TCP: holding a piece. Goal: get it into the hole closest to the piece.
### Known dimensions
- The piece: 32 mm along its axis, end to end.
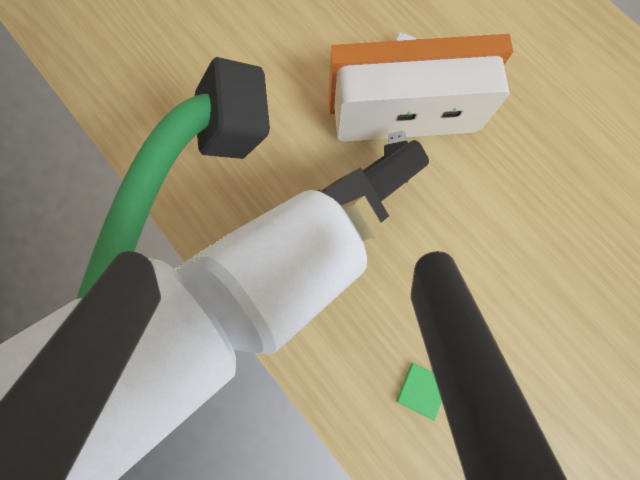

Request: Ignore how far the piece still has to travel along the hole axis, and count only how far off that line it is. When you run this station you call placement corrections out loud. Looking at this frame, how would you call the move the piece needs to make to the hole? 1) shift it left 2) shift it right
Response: 2
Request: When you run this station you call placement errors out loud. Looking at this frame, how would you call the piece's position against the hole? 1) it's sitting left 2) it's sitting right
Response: 1
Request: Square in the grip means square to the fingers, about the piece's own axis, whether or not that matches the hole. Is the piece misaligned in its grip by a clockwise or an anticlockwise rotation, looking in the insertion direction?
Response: Clockwise
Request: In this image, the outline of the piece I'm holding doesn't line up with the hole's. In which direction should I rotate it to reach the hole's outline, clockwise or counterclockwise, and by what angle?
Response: Clockwise, 29°.
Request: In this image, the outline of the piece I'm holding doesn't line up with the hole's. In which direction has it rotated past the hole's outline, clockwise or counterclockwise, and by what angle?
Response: Counterclockwise, 29°.
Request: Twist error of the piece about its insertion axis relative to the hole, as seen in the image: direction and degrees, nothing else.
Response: counterclockwise 29°
